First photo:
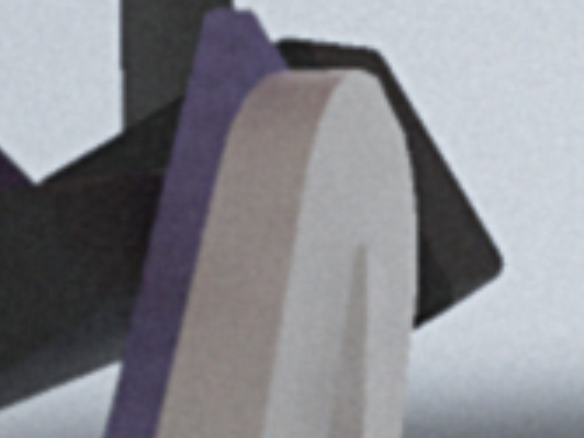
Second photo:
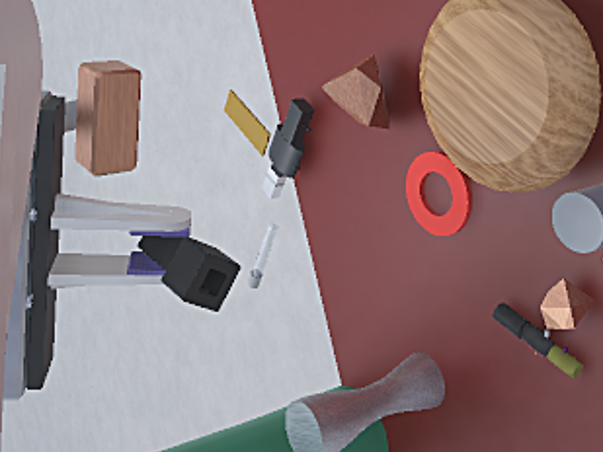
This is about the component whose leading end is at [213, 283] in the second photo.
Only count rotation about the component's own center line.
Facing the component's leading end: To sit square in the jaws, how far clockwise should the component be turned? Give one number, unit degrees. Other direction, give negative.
-30

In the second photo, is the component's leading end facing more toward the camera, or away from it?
toward

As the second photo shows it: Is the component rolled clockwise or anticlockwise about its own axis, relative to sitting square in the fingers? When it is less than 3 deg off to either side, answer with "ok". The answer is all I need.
clockwise
